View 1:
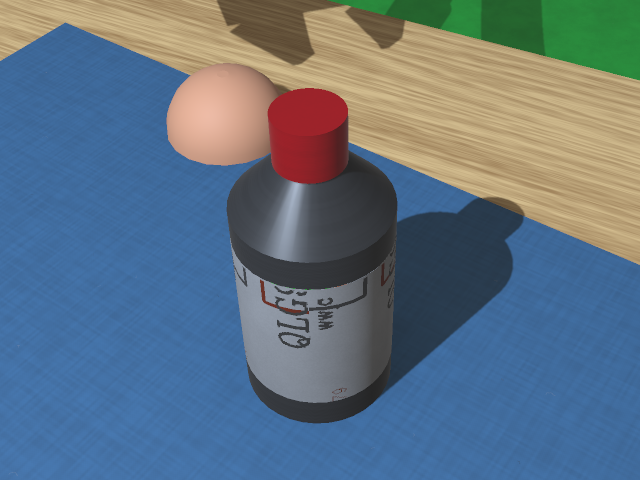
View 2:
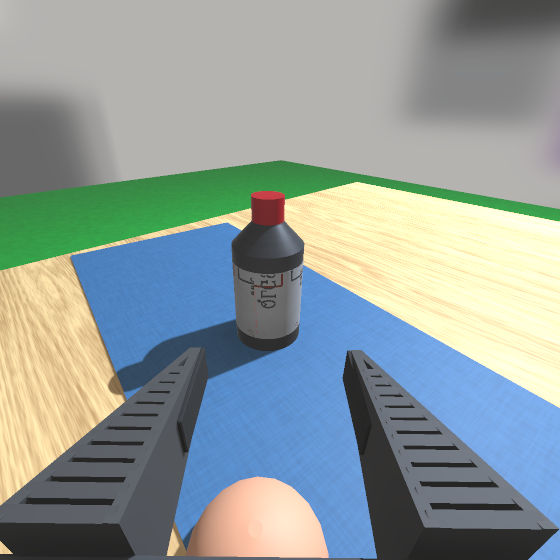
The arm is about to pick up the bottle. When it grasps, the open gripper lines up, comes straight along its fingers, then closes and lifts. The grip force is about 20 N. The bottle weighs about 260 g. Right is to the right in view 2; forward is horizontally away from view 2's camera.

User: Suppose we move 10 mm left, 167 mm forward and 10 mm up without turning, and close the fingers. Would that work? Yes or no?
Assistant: Yes

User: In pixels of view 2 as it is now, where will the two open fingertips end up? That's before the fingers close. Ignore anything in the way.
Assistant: (236, 204) and (297, 205)

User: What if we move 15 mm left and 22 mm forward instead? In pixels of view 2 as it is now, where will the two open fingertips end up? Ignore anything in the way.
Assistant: (181, 323) and (299, 325)

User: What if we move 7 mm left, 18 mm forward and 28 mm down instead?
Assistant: (207, 377) and (315, 379)
